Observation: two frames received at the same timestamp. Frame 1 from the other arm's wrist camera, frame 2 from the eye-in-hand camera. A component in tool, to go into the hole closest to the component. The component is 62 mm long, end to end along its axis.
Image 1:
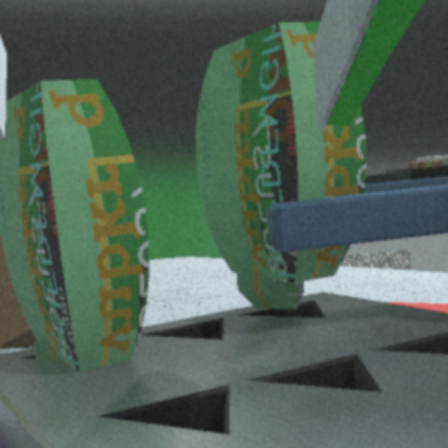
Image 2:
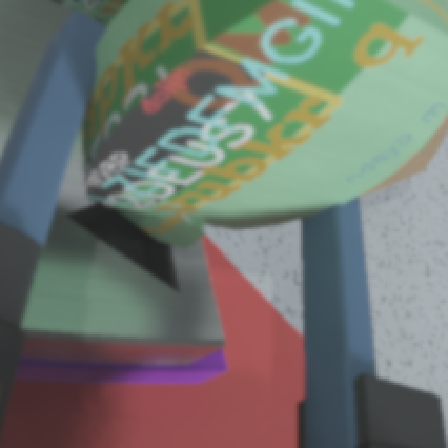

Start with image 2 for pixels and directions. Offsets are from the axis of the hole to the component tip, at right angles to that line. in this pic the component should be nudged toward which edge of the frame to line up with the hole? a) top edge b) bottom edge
b
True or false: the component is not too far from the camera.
False
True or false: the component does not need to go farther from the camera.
True
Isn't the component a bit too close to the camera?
No
